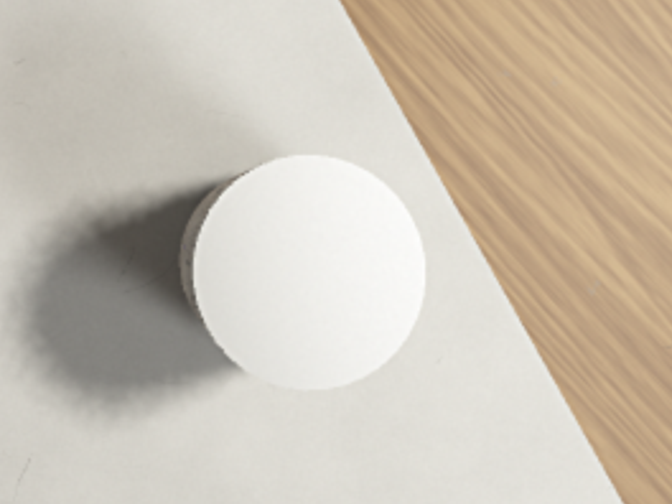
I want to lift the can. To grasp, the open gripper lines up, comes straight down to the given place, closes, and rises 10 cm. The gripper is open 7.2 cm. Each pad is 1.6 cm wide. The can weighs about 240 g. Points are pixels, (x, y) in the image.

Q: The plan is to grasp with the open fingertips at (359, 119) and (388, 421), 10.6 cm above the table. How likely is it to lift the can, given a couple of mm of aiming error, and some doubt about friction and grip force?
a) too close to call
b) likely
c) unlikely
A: a
